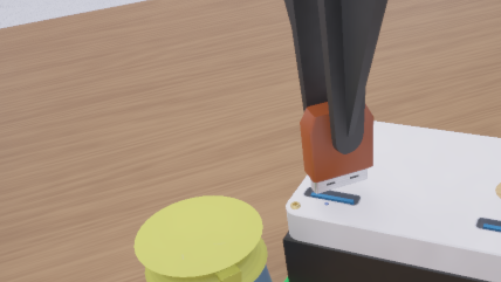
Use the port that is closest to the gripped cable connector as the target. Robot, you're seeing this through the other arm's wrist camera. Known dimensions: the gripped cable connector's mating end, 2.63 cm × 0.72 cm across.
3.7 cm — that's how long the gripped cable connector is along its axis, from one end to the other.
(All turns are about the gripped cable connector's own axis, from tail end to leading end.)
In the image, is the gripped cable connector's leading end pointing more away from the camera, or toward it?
Away
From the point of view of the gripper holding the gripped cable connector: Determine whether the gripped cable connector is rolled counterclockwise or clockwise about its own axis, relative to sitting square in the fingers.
Clockwise
